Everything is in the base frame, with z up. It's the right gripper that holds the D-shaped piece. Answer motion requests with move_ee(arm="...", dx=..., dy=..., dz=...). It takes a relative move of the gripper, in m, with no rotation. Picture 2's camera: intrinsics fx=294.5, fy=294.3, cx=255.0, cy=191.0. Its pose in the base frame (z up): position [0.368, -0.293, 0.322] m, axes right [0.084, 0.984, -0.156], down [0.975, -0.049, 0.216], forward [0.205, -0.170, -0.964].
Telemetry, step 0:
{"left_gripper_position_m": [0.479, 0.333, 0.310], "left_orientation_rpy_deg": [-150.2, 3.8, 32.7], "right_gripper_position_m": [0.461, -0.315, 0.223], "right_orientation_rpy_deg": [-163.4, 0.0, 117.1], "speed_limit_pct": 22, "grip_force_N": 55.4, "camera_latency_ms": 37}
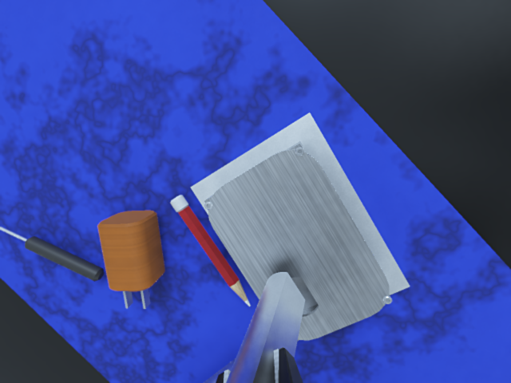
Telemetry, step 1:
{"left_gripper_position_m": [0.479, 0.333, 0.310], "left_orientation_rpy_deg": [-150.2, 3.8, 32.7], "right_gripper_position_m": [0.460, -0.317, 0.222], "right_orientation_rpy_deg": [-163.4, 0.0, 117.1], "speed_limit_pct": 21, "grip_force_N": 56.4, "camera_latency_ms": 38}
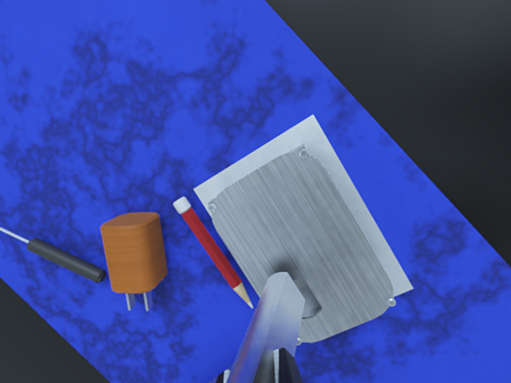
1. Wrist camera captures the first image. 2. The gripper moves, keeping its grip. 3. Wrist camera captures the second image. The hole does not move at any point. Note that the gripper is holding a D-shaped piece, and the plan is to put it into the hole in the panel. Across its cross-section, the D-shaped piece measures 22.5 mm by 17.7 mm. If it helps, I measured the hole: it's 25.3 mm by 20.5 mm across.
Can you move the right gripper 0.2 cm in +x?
move_ee(arm="right", dx=0.002, dy=0.000, dz=0.000)
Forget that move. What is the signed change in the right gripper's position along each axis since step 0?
[-0.001, -0.002, -0.001]
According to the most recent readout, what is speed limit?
21%
